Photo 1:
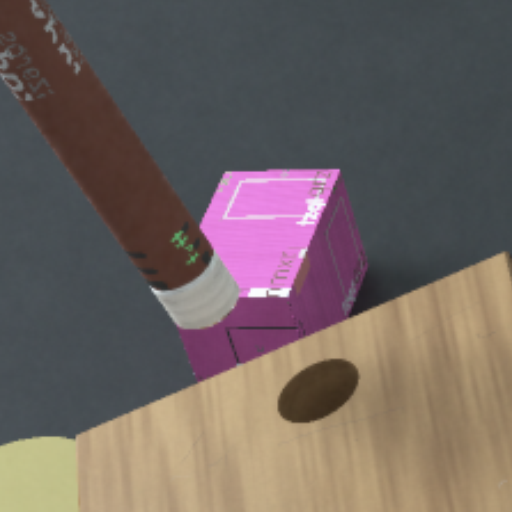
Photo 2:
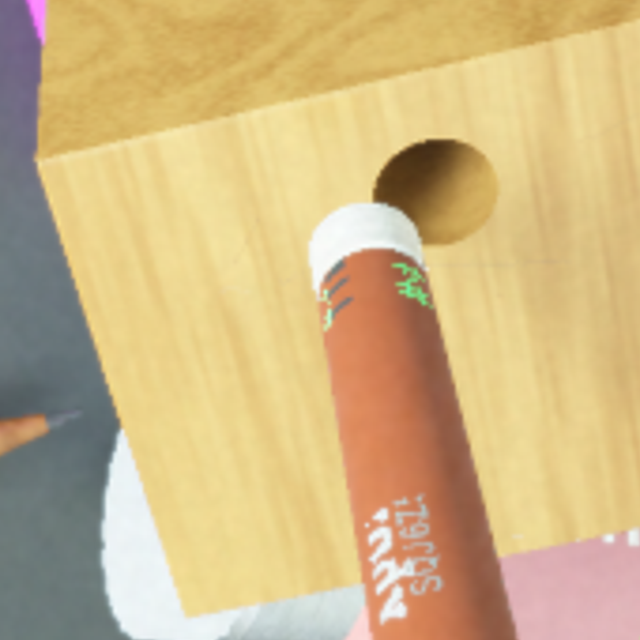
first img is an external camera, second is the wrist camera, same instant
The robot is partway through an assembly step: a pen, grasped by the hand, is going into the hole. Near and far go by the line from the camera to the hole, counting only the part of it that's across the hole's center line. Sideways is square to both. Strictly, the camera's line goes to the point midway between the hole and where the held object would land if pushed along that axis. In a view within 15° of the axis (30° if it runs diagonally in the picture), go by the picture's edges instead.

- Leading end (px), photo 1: [209, 308]
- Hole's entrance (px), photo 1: [318, 390]
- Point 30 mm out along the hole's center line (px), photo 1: [224, 248]
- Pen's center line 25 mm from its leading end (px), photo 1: [125, 185]
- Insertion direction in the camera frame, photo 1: [0.31, 0.63, 0.71]
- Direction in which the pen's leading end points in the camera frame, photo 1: [0.32, 0.62, 0.72]
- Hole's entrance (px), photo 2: [435, 193]
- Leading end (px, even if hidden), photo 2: [363, 244]
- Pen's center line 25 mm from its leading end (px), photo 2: [393, 392]
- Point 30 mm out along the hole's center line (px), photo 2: [480, 349]
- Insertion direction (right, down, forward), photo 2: [0.00, -0.52, 0.85]
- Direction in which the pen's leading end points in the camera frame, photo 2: [0.00, -0.53, 0.85]
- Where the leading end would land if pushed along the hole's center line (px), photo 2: [345, 161]
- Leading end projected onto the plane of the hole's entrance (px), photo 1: [263, 387]
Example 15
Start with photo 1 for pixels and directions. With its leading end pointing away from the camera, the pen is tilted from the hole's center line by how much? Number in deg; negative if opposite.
1
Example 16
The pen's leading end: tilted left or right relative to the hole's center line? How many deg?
1° right
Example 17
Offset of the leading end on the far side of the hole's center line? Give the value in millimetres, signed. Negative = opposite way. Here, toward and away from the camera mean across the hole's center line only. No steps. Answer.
8.5
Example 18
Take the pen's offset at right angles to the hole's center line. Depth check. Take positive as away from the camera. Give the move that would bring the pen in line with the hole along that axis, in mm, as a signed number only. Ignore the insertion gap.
-8.5
